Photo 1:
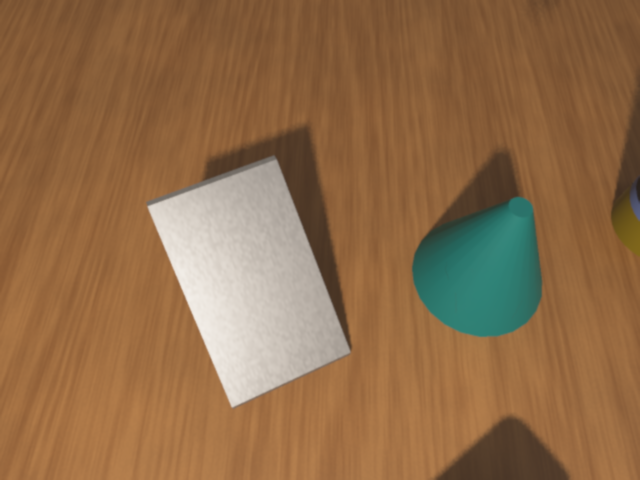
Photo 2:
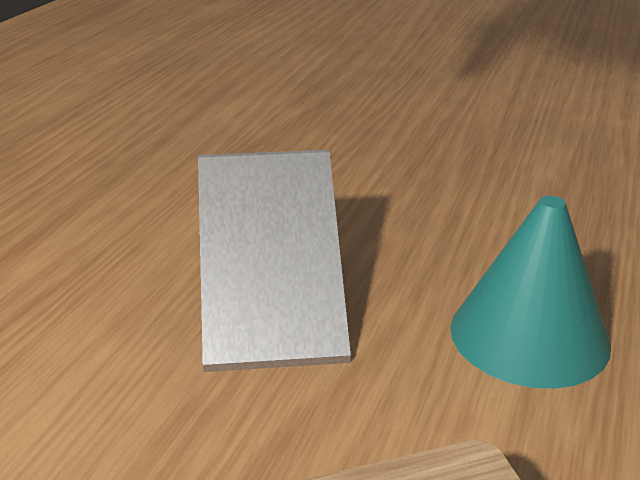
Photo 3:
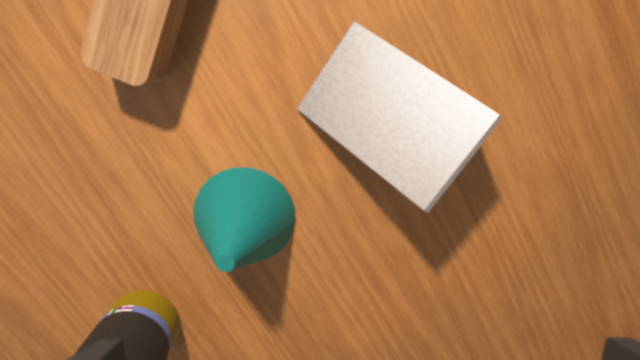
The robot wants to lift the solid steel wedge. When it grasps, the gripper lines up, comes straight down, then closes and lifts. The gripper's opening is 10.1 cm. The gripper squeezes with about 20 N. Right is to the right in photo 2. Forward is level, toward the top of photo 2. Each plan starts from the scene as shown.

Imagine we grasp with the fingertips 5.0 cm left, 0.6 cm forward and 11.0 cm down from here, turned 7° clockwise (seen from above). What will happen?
It slips out of the fingers as they lift.

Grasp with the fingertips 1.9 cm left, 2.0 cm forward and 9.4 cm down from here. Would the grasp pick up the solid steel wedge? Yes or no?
No

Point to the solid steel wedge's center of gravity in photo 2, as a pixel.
[269, 255]

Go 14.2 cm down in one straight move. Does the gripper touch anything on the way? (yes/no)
yes
